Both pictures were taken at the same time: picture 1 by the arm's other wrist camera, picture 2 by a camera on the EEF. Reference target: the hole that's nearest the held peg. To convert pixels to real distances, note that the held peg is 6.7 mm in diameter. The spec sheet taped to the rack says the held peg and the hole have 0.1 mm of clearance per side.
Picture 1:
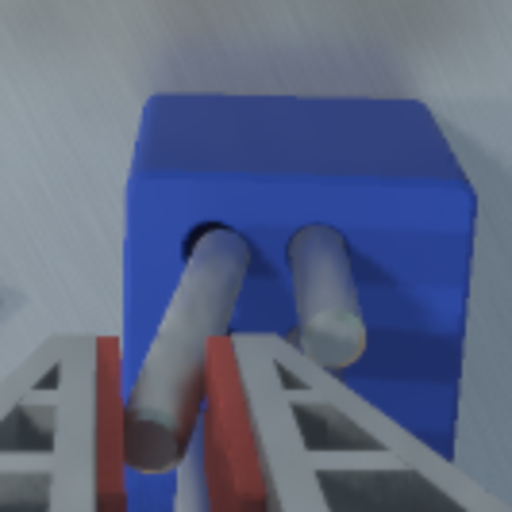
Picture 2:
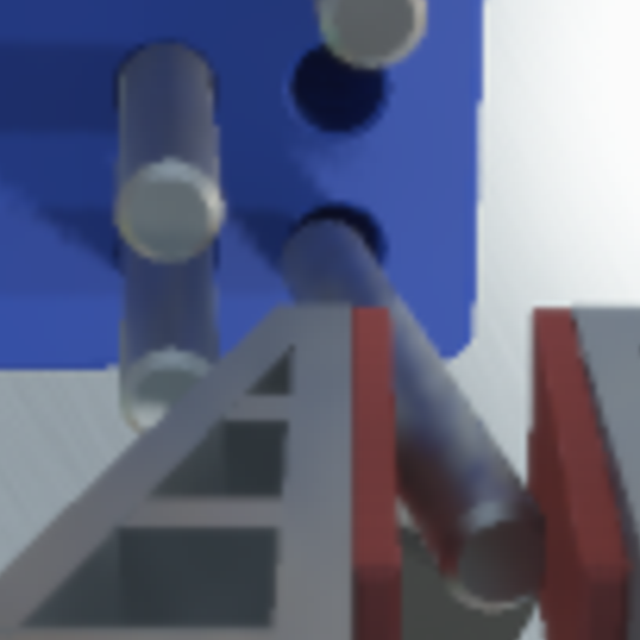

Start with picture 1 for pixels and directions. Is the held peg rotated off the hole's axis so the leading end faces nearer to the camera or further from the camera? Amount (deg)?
Nearer, 1°

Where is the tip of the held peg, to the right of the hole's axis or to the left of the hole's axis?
Right

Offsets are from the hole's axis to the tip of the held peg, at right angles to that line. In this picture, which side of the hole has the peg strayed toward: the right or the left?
It has strayed toward the right.

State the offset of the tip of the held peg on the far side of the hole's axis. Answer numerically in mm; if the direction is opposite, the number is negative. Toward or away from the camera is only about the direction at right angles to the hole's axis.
-0.1

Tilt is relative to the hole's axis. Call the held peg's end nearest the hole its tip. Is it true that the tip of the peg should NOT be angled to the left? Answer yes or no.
no

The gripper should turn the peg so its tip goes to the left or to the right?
So the tip goes to the left.
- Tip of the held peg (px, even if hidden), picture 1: [222, 253]
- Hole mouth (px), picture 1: [213, 249]
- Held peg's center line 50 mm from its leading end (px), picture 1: [152, 435]
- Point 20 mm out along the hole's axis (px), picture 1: [211, 308]
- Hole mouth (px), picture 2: [335, 250]
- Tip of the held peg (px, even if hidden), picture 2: [321, 260]
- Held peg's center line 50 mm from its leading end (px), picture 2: [493, 547]
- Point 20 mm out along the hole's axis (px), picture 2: [356, 349]
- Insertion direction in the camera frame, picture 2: [-0.08, -0.30, 0.95]
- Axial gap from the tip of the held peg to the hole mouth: 1.7 mm
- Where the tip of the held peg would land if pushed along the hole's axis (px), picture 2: [320, 252]
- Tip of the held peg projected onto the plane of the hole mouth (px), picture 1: [222, 249]

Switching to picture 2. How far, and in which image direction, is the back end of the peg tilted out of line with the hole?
7° to the right

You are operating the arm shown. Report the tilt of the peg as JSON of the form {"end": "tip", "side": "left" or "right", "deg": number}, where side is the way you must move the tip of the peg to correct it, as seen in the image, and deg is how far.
{"end": "tip", "side": "right", "deg": 7}
